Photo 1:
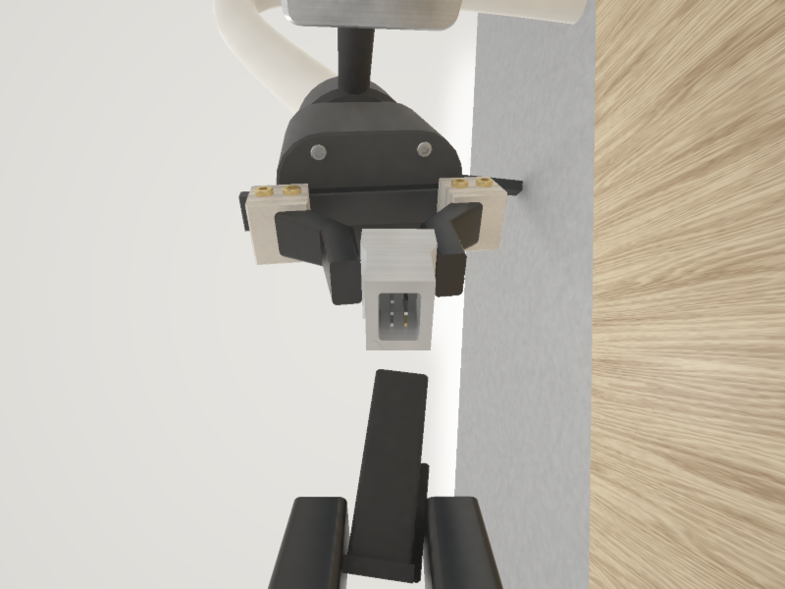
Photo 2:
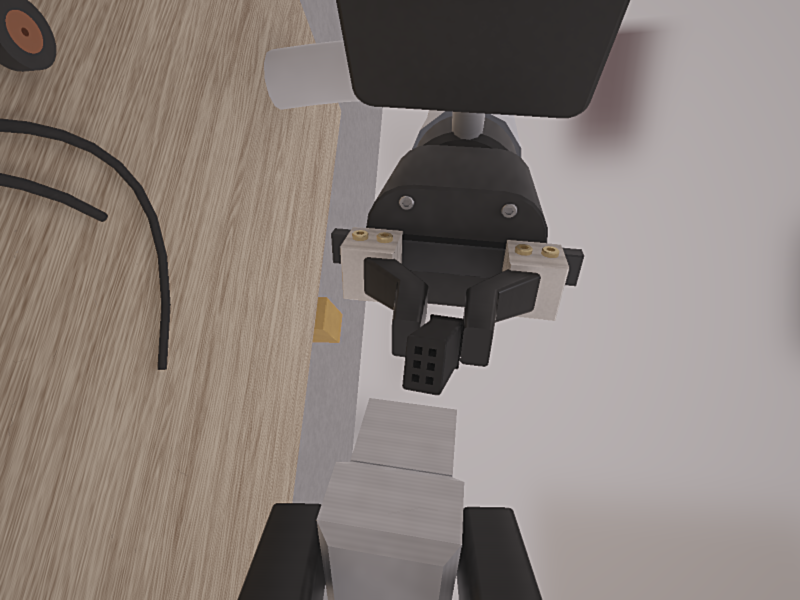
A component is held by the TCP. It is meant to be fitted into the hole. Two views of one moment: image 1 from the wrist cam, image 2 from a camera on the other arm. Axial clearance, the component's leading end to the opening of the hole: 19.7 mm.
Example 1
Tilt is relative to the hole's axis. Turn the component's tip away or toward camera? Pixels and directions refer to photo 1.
away

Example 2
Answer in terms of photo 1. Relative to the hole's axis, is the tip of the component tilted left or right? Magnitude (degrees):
Right, 8.6 deg
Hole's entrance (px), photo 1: [399, 317]
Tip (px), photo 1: [401, 384]
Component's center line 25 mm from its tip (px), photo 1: [381, 553]
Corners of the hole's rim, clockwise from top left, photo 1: [378, 292], [421, 293], [418, 340], [378, 340]
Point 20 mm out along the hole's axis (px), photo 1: [401, 385]
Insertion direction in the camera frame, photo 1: [-0.01, -0.54, 0.84]
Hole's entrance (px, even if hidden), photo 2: [410, 440]
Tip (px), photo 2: [423, 365]
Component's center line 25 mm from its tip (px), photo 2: [443, 342]
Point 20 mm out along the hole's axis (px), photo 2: [424, 364]
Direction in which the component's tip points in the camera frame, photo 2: [-0.26, 0.10, -0.96]
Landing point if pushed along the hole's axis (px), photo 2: [410, 440]
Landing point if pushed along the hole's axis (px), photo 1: [399, 317]

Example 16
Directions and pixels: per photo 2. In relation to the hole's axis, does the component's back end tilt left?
No

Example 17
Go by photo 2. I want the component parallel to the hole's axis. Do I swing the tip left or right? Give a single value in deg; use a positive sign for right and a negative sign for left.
9.4
